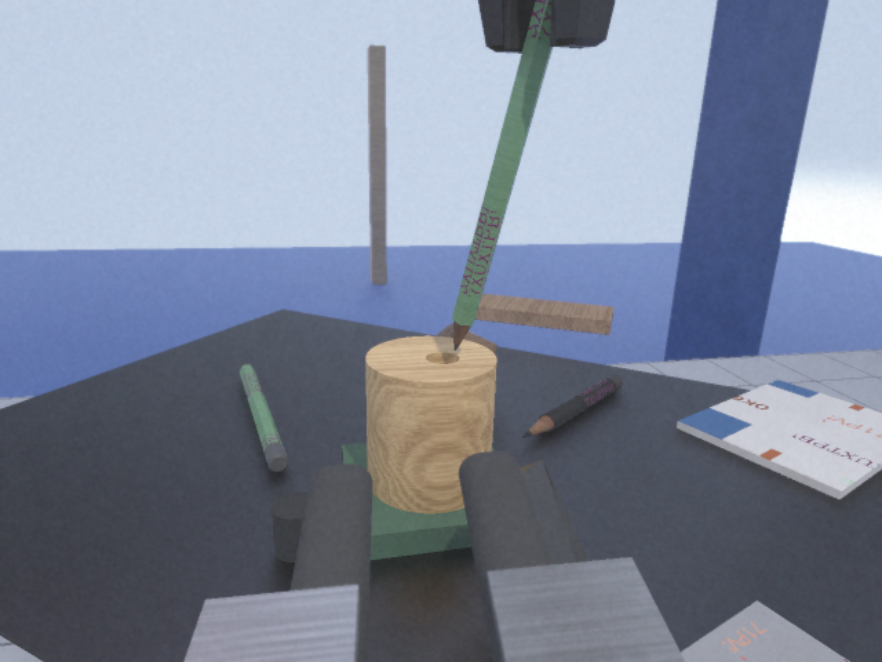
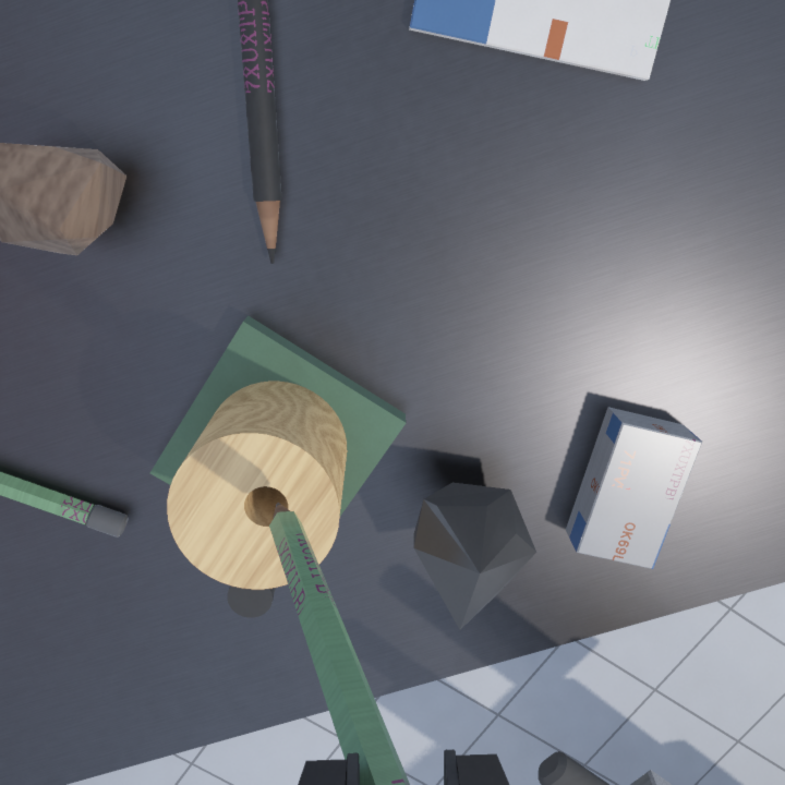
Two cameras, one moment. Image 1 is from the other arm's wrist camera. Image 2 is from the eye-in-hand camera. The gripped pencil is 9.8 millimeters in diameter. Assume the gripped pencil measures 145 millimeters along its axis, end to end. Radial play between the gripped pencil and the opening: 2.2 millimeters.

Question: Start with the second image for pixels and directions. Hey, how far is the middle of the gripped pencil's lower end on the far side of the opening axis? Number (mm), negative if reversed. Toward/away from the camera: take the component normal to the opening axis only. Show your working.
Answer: The second image: leading end at (278, 504), opening at (266, 506)
The first image: leading end at (455, 349), opening at (442, 357)
Let g be the gap along the axis, d the offset away from the second image's camera, and s the offset to the right in the second image
s ≈ 3.3 mm
In the second image it looks -1.8 mm out along the axis: 0.45 g + 0.89 d - 0.01 s = -1.8
In the first image it looks 3.5 mm out along the axis: 0.94 g - 0.17 d - 0.31 s = 3.5
Solving: g = 4.1 mm, d = -4.0 mm
=> -4.0
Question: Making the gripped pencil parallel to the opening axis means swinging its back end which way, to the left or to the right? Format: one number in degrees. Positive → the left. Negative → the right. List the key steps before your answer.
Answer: Leading end at (278, 504)
50 mm back along its center line: (308, 586)
If it were straight, that would be at (252, 589)
The difference has a component of 52.6 px to the right
At about 3.93 px/mm, that's 52.6 / 3.93 = 13.4 mm
Its back end leans asin(13.4 / 50) = 16° that way, so its leading end points to the left
=> 16
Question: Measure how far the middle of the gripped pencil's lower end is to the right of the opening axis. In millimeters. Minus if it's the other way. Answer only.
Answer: 3.3
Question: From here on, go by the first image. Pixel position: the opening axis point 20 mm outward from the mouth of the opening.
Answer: (443, 312)
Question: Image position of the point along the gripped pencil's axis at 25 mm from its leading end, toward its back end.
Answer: (469, 297)
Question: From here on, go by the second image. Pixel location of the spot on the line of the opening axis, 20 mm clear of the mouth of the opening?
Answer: (256, 536)
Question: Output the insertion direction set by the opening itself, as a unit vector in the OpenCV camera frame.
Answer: [-0.01, -0.29, 0.96]
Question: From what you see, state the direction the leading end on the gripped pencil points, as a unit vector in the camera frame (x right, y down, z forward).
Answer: [-0.29, -0.29, 0.91]
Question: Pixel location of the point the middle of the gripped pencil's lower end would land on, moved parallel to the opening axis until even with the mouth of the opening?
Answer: (279, 498)
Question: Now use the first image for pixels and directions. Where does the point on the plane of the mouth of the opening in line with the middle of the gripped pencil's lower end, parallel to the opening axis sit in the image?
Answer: (454, 359)
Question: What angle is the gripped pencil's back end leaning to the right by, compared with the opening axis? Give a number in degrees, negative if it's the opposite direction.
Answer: 12
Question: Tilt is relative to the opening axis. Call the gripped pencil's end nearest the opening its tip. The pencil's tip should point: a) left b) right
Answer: b
